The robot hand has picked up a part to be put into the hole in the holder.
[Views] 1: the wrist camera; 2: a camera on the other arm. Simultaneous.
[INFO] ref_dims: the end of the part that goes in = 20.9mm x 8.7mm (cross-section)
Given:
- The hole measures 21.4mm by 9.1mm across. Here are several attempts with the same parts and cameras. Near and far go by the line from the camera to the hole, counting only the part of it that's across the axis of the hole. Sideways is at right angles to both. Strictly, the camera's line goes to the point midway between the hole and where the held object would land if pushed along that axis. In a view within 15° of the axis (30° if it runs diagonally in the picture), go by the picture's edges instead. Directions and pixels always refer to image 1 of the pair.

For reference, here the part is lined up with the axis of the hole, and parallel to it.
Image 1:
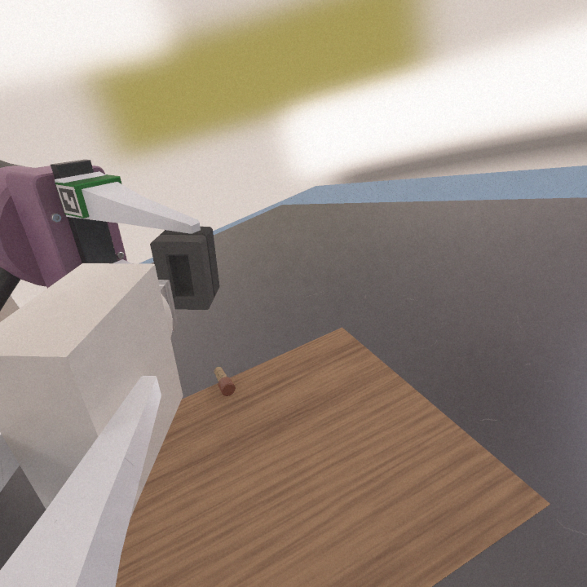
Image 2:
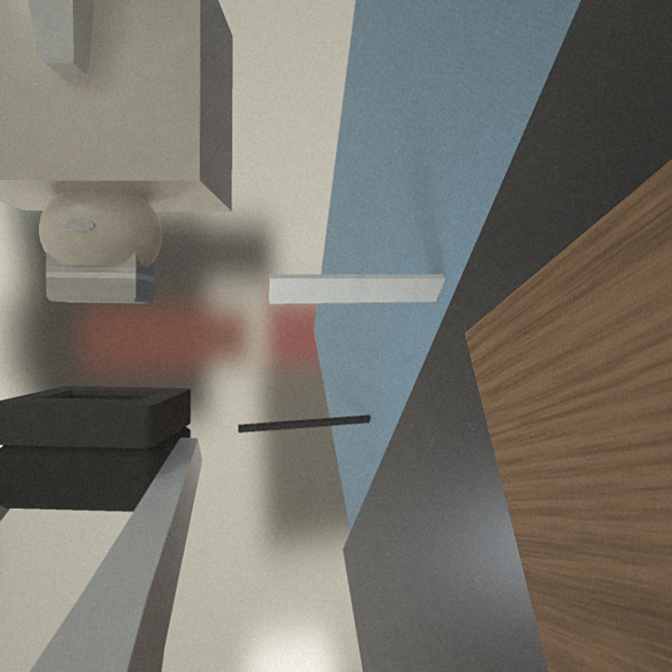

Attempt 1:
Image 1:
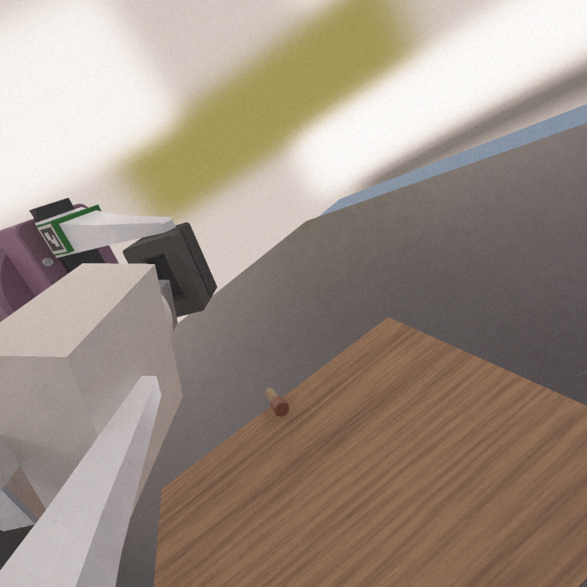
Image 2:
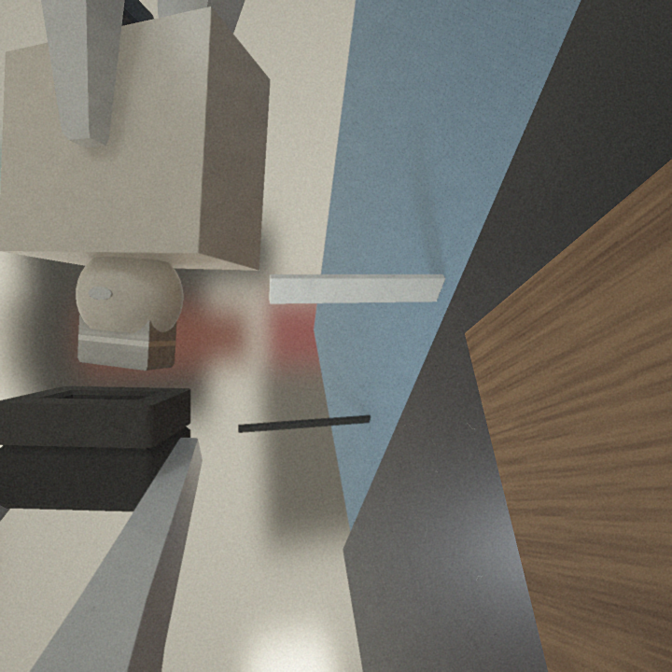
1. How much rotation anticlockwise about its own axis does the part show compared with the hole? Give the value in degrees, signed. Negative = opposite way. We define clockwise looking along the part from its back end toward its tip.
-17
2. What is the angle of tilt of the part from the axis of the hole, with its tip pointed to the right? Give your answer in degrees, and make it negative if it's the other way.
-3

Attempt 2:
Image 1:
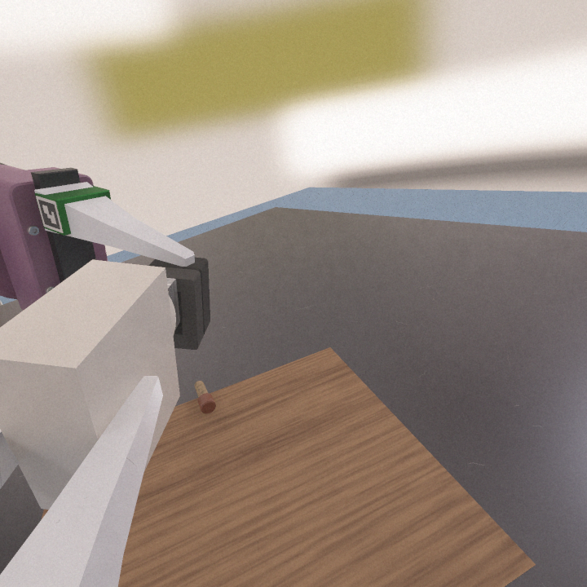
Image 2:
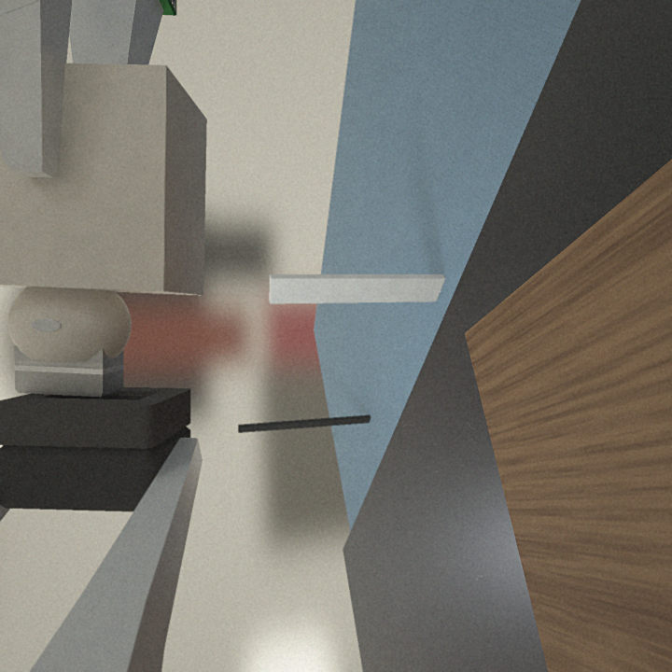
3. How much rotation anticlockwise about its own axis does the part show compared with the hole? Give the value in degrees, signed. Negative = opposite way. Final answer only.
0
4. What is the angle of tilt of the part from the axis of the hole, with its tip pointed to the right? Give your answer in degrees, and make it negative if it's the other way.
+1

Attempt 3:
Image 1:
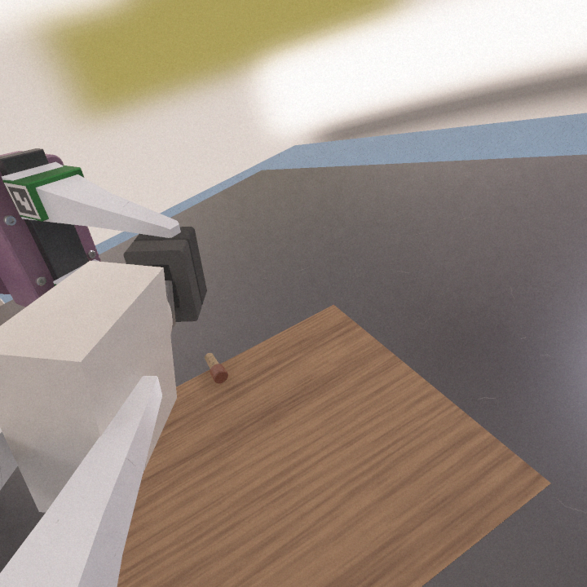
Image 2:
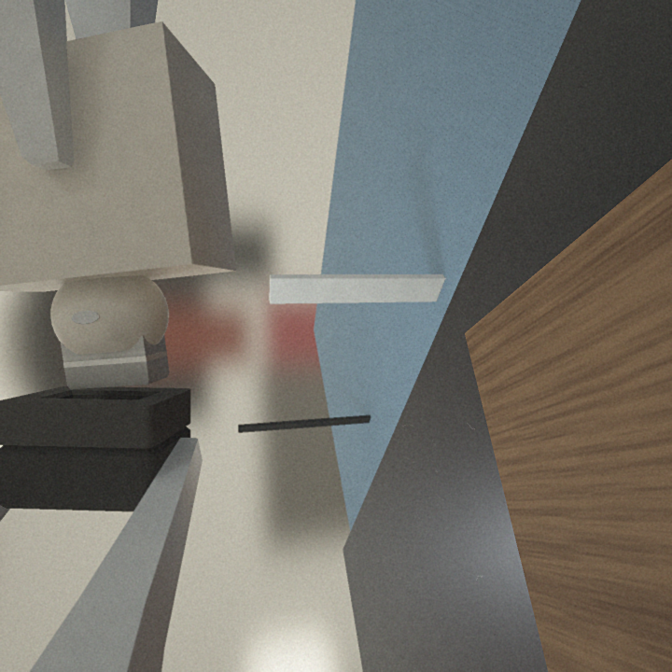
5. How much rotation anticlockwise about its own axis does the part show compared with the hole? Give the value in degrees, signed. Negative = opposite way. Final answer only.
-6
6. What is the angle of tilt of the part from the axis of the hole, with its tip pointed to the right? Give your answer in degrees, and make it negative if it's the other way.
+6

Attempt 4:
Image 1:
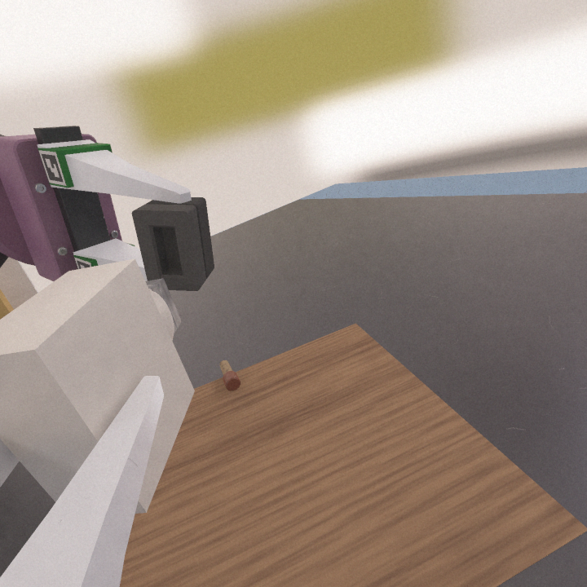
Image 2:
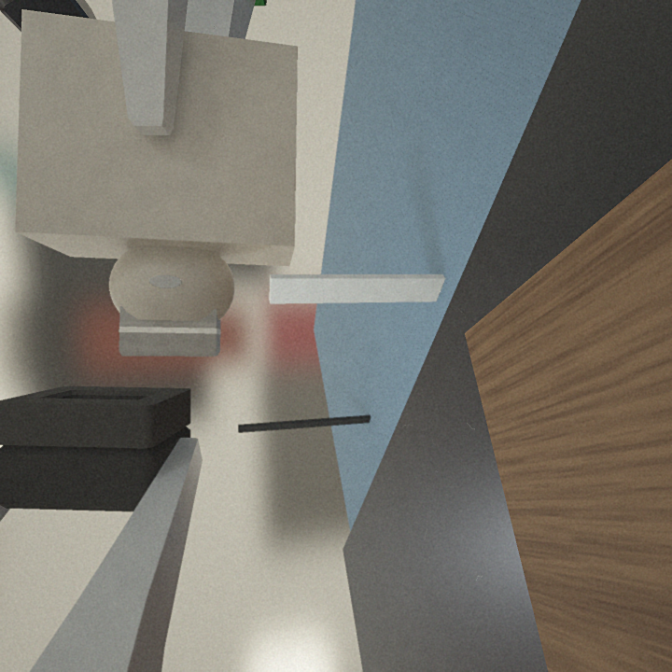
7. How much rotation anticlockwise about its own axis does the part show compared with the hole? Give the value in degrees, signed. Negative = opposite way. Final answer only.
+11
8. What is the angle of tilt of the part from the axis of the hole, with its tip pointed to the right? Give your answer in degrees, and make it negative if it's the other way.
-2

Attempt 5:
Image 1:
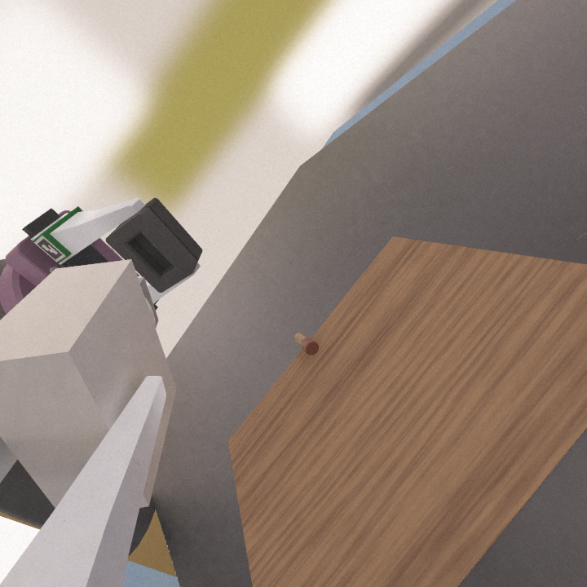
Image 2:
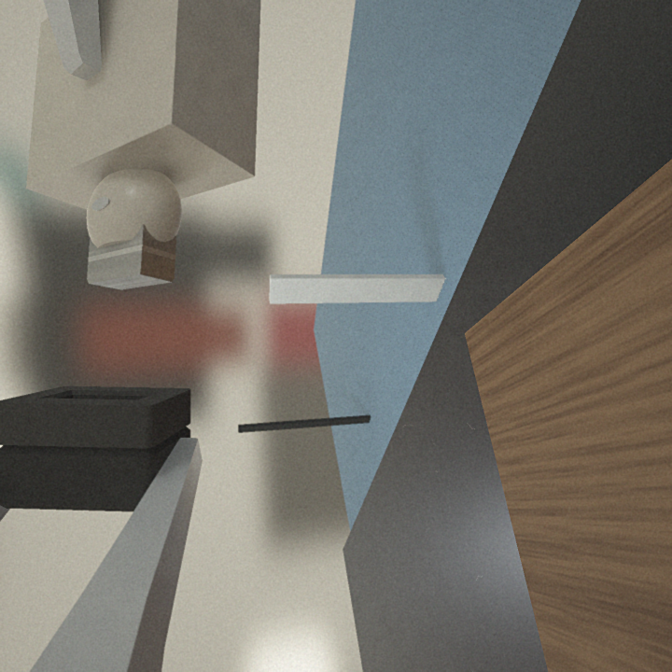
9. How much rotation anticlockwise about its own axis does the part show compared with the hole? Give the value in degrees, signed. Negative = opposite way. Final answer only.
-28
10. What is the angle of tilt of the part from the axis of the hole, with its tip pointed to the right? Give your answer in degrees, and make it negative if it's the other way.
-2
